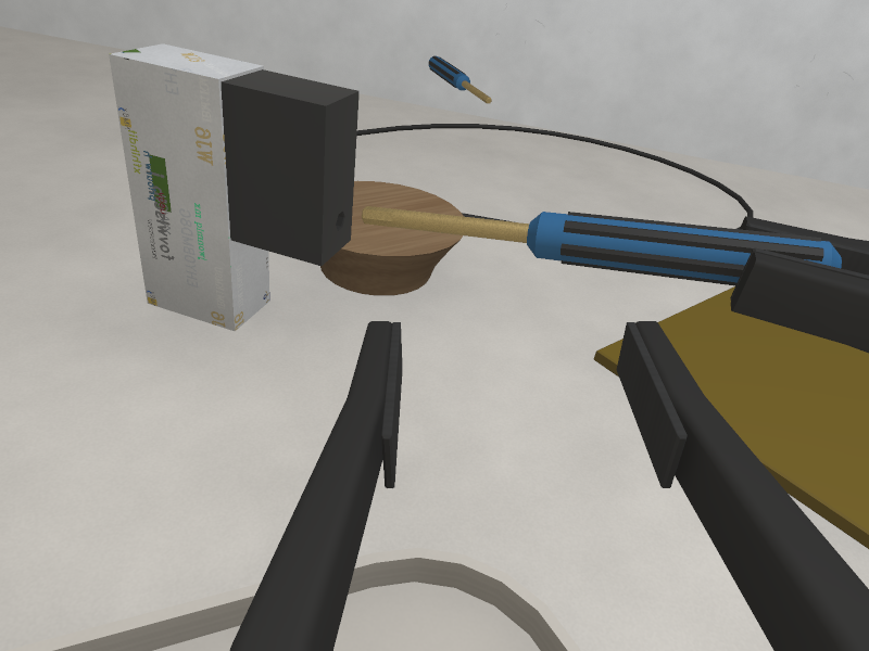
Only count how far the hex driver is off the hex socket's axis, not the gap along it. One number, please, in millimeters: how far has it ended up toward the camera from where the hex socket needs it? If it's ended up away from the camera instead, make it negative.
+1.4 mm
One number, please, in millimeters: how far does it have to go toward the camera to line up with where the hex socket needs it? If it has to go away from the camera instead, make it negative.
-1.4 mm
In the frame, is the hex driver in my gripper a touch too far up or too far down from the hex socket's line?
up
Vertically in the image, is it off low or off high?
High
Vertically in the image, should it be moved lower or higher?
Lower
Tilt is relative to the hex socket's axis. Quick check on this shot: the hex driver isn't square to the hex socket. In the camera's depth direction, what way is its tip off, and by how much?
Away from the camera, 4°
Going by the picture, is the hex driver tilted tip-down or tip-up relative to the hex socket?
tip-down
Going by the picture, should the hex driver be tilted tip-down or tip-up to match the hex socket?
tip-up
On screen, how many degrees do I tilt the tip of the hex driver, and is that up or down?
7°, up
